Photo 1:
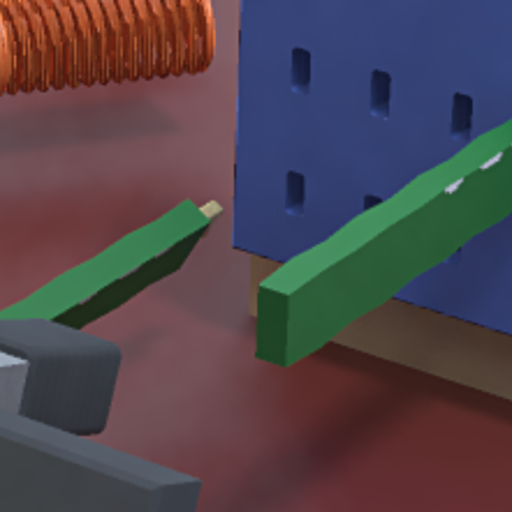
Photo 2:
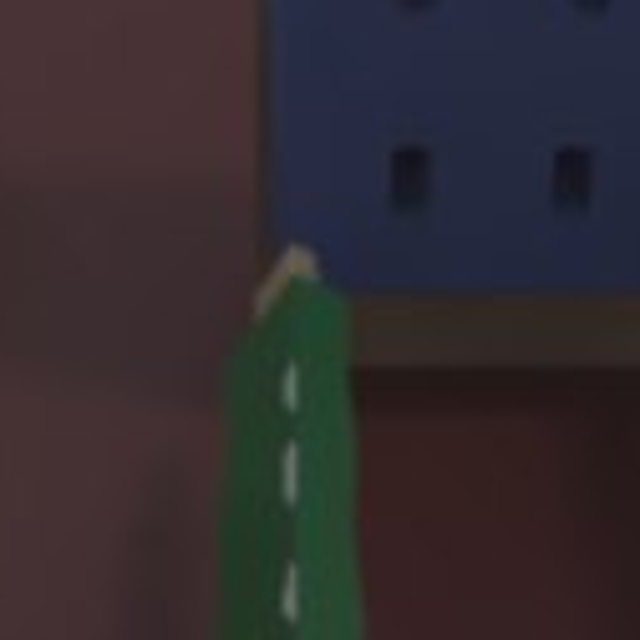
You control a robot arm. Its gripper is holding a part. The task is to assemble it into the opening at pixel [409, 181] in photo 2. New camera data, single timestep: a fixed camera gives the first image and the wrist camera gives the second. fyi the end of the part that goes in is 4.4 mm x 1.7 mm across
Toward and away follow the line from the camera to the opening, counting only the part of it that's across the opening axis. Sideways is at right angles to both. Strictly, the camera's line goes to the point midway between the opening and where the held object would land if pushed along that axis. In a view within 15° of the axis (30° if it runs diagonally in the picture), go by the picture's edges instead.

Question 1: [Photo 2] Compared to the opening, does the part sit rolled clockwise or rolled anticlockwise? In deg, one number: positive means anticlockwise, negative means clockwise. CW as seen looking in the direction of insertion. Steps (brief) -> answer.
Across its tip, its midline runs from (273, 269) to (298, 281)
Matched to the opening, that would run from (271, 275) to (300, 275)
So it's rolled about 30° clockwise
Final answer: -30
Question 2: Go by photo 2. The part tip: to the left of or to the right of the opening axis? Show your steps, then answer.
Tip at (285, 275), opening at (409, 181)
Gap along the axis ≈ 5.0 mm
Pushed straight in, it lands at (286, 222)
Its miss has a component of 125.6 px to the left
Scale that way ≈ 16.91 px/mm
Offset = 125.6 / 16.91 = 7.4 mm
Final answer: left
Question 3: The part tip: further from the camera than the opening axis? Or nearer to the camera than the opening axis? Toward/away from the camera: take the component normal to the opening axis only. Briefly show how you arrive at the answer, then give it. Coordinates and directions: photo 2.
Photo 2: tip at (285, 275), opening at (409, 181)
Photo 1: tip at (210, 218), opening at (295, 194)
Let g be the gap along the axis, d the offset away from photo 2's camera, and s the offset to the right in photo 2
s ≈ -7.4 mm
In photo 2 it looks 4.7 mm out along the axis: 0.58 g + 0.81 d + 0.05 s = 4.7
In photo 1 it looks -2.6 mm across the axis (down is positive): 0.78 d + 0.62 s = -2.6
Solving: g = 5.2 mm, d = 2.5 mm
Final answer: further
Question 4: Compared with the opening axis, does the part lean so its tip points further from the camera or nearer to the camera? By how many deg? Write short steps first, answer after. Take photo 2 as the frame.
If it were straight, the part would be seen about 38° from end-on
It's seen about 38° from end-on
Its back end leans 38 - 38 = 0°
Final answer: 0°
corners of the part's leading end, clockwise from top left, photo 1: (213, 198), (225, 209), (206, 237), (195, 226)
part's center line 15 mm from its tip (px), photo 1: (129, 267)
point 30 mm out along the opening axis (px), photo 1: (132, 295)
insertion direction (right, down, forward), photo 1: [0.51, -0.45, 0.73]
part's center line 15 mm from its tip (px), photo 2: (285, 464)
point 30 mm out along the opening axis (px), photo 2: (449, 575)
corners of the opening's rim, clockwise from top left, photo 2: (391, 146), (431, 146), (427, 216), (389, 216)
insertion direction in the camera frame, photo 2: [0.00, -0.50, 0.87]
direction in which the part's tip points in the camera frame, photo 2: [0.00, -0.50, 0.87]
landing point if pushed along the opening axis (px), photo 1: (236, 202)
